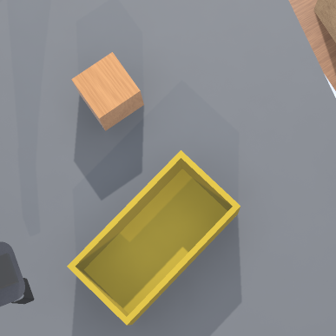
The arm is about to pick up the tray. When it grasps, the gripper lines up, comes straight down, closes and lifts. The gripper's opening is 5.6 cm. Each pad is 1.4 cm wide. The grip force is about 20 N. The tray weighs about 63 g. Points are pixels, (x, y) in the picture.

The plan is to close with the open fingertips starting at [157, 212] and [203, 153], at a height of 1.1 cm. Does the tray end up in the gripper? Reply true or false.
true
